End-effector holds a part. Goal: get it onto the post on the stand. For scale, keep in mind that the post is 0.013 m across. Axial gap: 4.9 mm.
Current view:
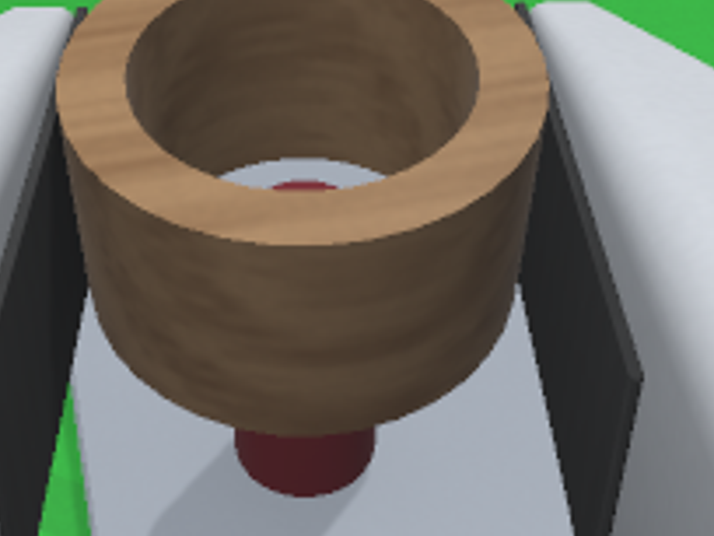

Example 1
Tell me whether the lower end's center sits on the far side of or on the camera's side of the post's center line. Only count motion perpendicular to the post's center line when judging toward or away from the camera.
Camera's side
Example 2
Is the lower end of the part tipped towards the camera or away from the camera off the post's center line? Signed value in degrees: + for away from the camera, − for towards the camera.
4
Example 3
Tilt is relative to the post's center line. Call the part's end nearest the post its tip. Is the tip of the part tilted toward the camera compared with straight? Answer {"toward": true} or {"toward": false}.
{"toward": false}
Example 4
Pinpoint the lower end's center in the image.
[302, 262]
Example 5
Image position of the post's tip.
[303, 216]
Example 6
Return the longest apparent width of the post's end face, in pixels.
114 px
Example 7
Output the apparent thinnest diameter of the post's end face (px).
75 px
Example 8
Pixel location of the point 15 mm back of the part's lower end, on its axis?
[302, 96]
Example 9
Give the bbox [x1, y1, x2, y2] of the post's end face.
[247, 180, 360, 255]
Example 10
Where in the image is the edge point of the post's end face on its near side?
[304, 255]
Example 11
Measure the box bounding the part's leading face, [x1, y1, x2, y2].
[90, 124, 515, 437]
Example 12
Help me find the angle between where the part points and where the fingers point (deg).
82 degrees
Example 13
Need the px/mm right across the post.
12.7
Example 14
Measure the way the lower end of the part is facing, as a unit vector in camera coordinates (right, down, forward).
[0.01, 0.72, 0.69]
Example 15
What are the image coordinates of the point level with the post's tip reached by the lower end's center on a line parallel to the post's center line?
[302, 311]
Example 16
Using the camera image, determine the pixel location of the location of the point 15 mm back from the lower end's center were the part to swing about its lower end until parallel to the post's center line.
[301, 85]
